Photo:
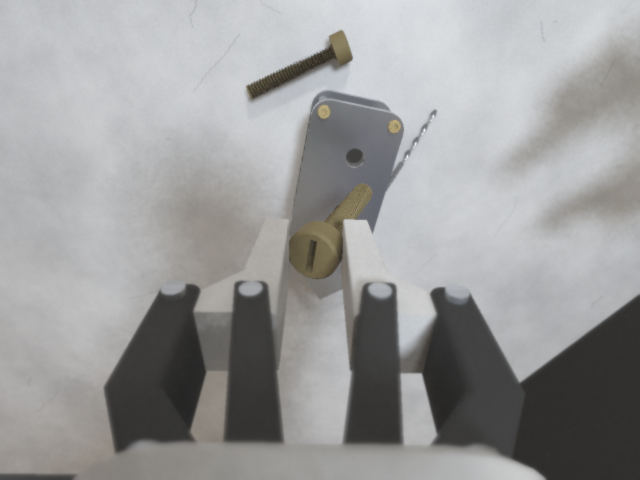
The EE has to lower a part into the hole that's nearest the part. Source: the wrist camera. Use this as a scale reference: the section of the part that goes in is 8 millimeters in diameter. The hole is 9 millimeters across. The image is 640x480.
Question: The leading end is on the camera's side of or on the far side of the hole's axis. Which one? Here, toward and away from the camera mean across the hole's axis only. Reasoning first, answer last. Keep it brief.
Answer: Leading end at (363, 192), hole at (354, 157)
Gap along the axis ≈ 40.8 mm
Pushed straight in, it lands at (354, 162)
Its miss has a component of 4.5 px away from the camera
Scale that way ≈ 1.97 px/mm
Offset = 4.5 / 1.97 = 2.3 mm
=> Far side
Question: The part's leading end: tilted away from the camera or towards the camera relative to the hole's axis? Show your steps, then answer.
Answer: Leading end at (363, 192)
50 mm back along its center line: (319, 246)
If it were straight, that would be at (381, 256)
The difference has a component of 21.6 px towards the camera
At about 3.03 px/mm, that's 21.6 / 3.03 = 7.1 mm
Its back end leans asin(7.1 / 50) = 8° that way, so its leading end points away from the camera
=> Away
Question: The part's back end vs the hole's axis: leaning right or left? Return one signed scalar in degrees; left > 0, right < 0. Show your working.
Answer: Leading end at (363, 192)
50 mm back along its center line: (319, 246)
If it were straight, that would be at (381, 256)
The difference has a component of 56.7 px left
At about 3.49 px/mm, that's 56.7 / 3.49 = 16.2 mm
Its back end leans asin(16.2 / 50) = 19° that way, so its leading end points right
=> 19
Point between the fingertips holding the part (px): (315, 245)
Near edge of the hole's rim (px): (352, 149)
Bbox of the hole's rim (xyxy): [345, 148, 364, 166]
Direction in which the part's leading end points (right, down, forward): [0.36, -0.43, 0.83]
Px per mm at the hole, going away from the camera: 2.0
